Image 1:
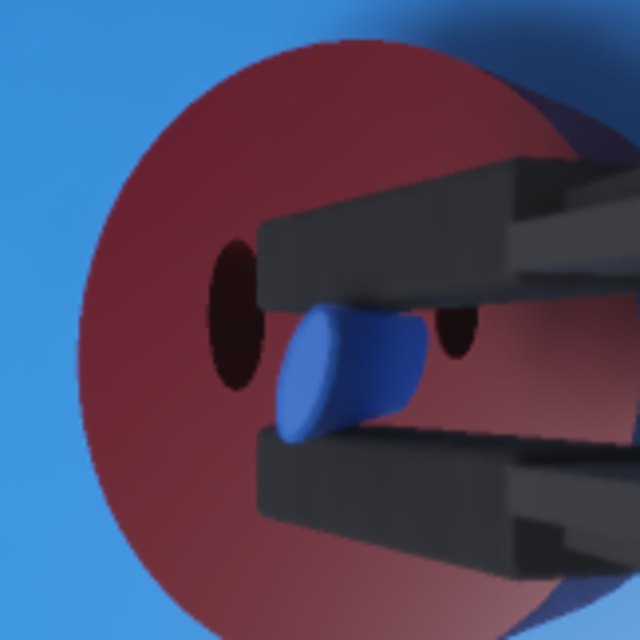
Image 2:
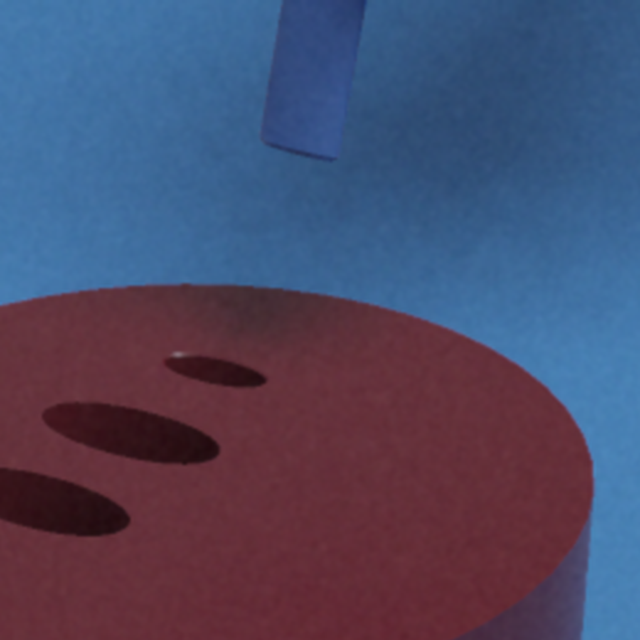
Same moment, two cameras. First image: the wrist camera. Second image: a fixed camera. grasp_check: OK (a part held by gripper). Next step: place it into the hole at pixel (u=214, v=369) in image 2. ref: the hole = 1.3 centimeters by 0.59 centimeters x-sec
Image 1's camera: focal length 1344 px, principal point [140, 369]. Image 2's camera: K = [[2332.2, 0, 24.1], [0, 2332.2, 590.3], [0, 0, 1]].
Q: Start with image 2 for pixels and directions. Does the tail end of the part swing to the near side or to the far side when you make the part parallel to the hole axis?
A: Near side
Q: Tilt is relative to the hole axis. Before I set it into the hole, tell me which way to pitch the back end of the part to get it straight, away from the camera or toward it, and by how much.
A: Toward the camera by 14°
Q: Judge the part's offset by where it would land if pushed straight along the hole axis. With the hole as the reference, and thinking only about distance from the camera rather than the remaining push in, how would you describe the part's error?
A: Further from the camera than the target
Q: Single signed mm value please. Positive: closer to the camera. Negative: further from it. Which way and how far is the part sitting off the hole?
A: -0.8
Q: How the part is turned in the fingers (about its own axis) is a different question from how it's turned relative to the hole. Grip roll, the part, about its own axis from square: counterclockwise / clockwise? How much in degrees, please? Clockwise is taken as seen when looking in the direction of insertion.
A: Clockwise, 16°
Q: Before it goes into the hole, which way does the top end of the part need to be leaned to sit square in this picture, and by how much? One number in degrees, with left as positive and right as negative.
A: 10°
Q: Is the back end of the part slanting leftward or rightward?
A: It slants rightward.
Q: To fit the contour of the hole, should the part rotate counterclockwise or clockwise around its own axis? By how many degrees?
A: Counterclockwise, 16°
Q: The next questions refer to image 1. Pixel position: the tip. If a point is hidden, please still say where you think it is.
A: [406, 364]
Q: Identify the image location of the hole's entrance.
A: [455, 308]
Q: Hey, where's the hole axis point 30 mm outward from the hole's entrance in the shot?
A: [341, 298]
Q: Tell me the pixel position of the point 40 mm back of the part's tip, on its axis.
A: [328, 371]
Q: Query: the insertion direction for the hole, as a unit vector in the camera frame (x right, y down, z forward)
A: [0.61, 0.00, 0.79]
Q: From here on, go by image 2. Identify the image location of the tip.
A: [297, 152]
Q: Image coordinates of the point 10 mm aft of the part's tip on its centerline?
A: [314, 57]
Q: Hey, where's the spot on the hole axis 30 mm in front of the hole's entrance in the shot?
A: [210, 114]
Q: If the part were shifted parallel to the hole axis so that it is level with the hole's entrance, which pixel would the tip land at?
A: [296, 365]
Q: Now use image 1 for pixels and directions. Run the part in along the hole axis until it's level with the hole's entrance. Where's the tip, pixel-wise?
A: [496, 365]
